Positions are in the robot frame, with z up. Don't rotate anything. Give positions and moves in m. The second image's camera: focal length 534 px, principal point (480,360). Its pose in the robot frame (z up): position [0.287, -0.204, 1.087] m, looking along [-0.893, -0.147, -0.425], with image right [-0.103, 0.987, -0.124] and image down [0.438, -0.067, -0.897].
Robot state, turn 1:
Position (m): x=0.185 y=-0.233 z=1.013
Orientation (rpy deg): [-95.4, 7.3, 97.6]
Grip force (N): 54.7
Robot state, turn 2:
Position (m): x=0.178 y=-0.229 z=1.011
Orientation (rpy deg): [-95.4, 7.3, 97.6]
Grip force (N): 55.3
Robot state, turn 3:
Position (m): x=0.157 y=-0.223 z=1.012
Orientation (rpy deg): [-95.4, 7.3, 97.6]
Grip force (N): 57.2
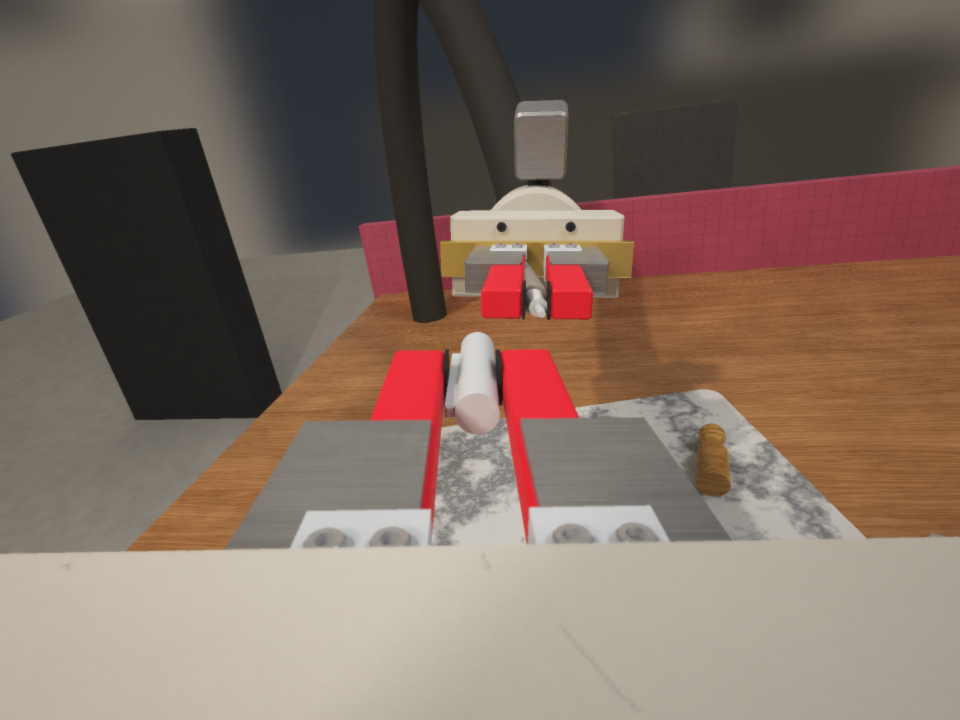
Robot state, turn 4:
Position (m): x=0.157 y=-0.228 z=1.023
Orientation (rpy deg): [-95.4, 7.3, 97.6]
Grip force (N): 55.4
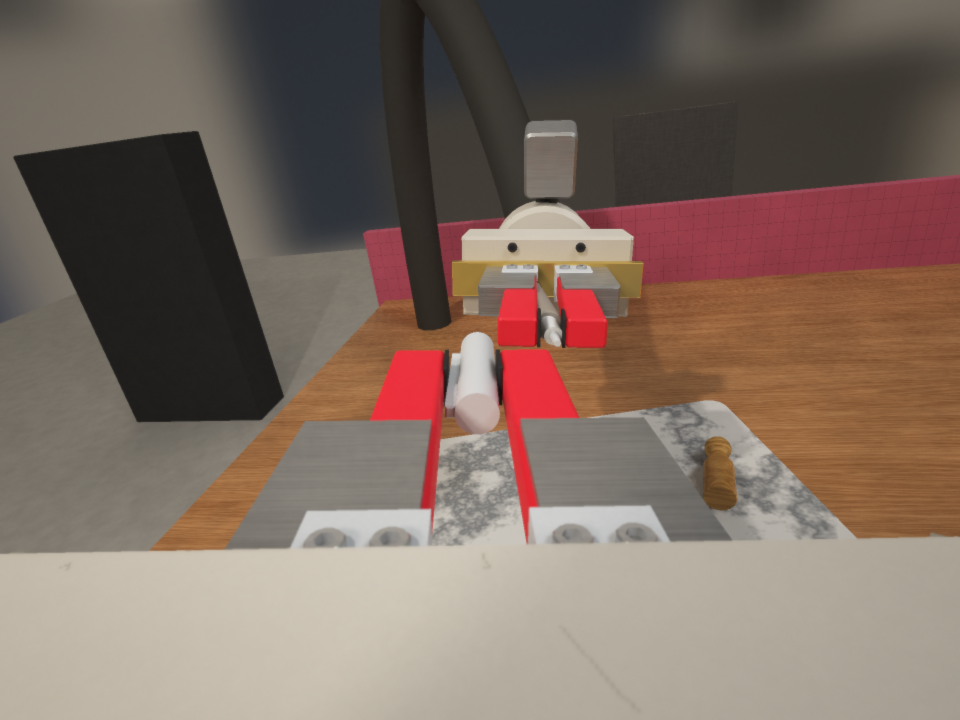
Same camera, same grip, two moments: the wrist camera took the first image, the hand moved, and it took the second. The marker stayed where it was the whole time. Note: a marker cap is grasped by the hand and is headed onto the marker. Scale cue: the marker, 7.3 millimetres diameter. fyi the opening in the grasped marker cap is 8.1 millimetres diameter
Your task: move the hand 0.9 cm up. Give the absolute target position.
x=0.157 y=-0.228 z=1.032
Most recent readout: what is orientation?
[-95.4, 7.3, 97.6]
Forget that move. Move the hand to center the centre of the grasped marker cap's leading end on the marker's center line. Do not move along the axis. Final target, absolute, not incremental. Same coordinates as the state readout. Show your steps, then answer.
Now at x=0.157 y=-0.228 z=1.023
Move by x=-0.003 y=0.026 z=-0.005
x: 0.157 - 0.003 = 0.154
y: -0.228 + 0.026 = -0.202
z: 1.023 - 0.005 = 1.018
Answer: x=0.154 y=-0.202 z=1.018
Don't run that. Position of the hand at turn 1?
x=0.185 y=-0.233 z=1.013
